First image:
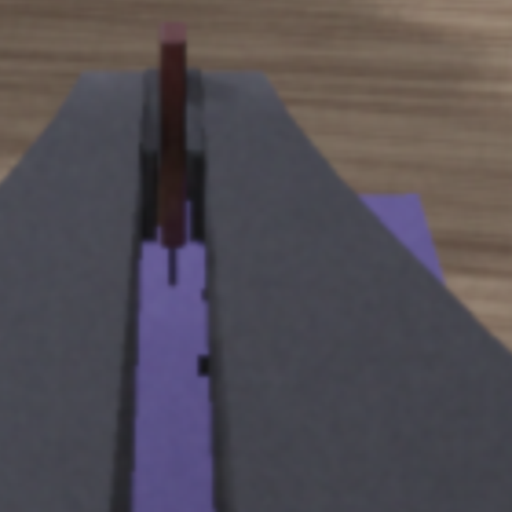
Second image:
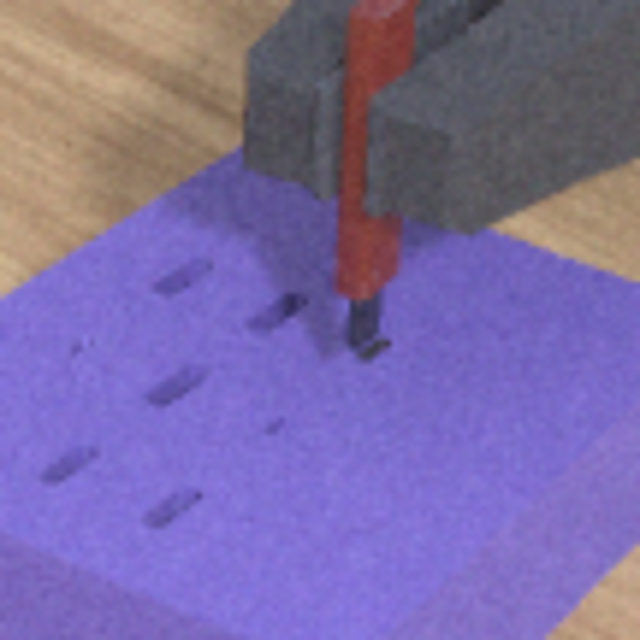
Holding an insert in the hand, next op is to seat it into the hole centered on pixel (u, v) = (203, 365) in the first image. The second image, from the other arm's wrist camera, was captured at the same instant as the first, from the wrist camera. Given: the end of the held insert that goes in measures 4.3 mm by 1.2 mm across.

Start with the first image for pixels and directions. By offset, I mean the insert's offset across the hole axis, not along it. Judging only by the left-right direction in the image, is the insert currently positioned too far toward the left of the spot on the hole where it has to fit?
Yes
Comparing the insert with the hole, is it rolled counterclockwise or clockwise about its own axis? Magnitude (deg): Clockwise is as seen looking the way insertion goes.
Unclear from this view: somewhere between 26.0° clockwise and 13.0° counterclockwise. I'd look again from closer, or from another side.
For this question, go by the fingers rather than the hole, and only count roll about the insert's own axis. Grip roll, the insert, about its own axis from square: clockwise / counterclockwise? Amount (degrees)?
Unclear from this view: probably between 20.0° clockwise and 19.0° counterclockwise. A closer look or another angle would help.
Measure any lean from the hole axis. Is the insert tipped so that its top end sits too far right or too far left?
right
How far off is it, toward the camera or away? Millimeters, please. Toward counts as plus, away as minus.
-8.4 mm
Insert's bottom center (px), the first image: (173, 277)
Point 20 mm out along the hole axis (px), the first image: (196, 199)
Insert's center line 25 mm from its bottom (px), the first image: (173, 73)
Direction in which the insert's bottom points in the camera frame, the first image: [0.00, 0.97, 0.25]
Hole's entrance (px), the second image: (373, 349)
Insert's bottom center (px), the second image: (363, 339)
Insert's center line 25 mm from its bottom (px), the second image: (379, 60)
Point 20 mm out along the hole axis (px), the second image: (395, 141)
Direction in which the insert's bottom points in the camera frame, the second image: [-0.07, 0.88, 0.47]
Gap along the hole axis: 0.0062 m
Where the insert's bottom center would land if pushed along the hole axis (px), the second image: (356, 404)
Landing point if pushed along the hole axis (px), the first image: (175, 325)
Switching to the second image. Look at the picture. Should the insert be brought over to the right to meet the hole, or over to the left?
right
